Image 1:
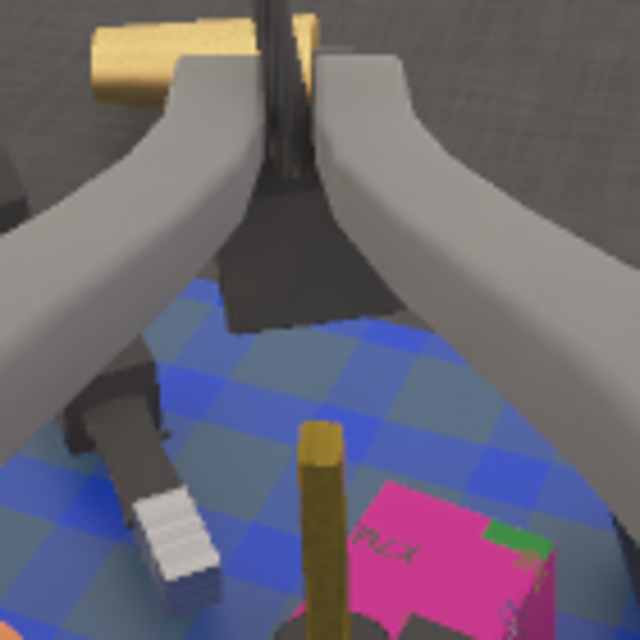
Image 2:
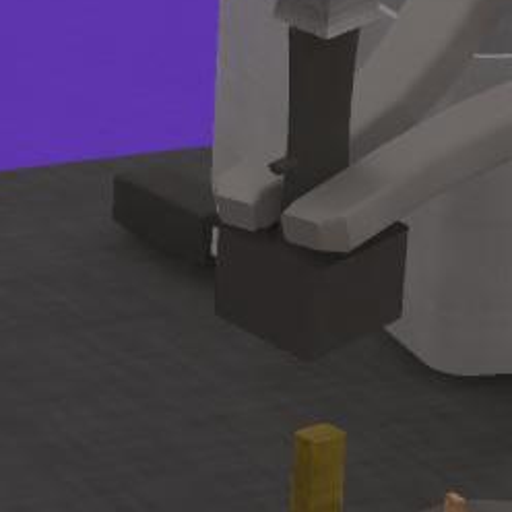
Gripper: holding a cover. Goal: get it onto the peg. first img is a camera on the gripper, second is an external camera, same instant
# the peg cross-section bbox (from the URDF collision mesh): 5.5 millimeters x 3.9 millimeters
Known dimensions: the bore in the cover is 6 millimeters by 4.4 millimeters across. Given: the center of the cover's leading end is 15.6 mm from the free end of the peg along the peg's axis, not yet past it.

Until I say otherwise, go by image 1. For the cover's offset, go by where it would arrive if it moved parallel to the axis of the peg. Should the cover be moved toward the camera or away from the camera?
toward the camera
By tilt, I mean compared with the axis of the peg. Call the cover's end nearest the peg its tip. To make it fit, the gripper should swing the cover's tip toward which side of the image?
Left
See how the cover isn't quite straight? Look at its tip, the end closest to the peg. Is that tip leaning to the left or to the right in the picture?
Right
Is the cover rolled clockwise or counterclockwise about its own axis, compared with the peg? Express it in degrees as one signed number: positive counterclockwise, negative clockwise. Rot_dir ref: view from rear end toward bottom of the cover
4.7
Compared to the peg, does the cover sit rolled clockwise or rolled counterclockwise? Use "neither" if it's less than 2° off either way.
counterclockwise
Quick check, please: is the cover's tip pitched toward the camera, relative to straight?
Yes
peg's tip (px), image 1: [320, 443]
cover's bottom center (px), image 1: [317, 275]
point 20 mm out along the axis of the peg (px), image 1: [311, 256]
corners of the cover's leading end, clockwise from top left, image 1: [235, 241], [399, 218], [408, 314], [226, 339]
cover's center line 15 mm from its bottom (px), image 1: [289, 118]
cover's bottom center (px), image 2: [307, 315]
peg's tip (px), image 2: [320, 432]
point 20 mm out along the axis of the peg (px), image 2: [329, 276]
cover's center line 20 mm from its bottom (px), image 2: [316, 166]
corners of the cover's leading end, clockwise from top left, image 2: [209, 313], [305, 268], [405, 317], [308, 365]
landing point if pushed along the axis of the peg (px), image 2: [300, 438]
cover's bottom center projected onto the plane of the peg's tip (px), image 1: [323, 418]
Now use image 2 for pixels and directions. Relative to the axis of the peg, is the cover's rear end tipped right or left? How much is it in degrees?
right, 0.5°
